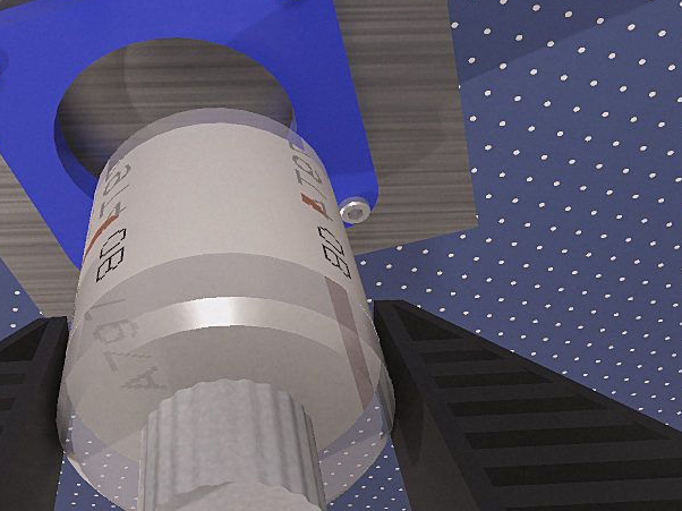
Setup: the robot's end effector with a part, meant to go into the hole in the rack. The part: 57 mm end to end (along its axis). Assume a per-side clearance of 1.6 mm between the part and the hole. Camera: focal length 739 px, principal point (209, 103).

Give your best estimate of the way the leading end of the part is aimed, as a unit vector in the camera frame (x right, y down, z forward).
[-0.03, -0.48, 0.88]
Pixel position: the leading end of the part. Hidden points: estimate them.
(213, 205)
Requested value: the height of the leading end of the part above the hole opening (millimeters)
11.6
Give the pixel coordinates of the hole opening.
(176, 140)
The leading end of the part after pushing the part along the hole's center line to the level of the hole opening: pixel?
(210, 159)
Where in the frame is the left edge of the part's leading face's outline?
(107, 208)
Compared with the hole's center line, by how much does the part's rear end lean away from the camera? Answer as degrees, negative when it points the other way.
-9
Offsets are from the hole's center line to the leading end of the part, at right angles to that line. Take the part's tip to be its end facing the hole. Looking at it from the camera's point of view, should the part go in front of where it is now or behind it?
front
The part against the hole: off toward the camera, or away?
away
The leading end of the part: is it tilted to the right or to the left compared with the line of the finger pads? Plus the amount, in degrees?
0 deg
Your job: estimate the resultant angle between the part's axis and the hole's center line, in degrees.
9
